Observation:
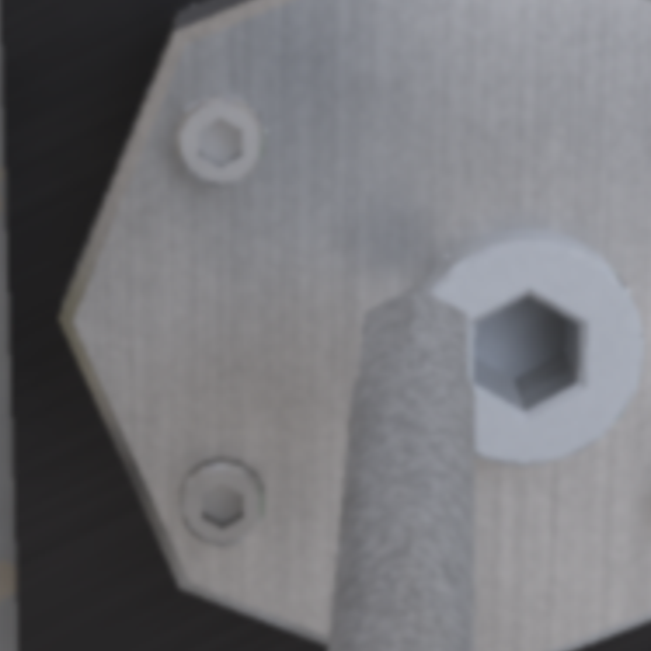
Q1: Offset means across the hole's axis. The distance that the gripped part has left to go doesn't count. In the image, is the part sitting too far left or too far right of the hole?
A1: Left
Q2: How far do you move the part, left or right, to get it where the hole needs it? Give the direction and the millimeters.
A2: 9.2 mm right
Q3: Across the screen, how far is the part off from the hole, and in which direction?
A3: 9.2 mm to the left
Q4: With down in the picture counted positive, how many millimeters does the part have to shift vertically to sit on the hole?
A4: 4.6 mm
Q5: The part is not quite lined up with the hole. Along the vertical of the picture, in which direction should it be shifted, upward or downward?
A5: Downward
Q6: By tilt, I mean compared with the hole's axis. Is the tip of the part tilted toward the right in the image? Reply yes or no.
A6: yes
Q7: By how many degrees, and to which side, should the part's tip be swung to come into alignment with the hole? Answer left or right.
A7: 4 degrees, left
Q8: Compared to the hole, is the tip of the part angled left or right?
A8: Right.
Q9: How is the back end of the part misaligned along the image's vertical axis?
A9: Tilted down
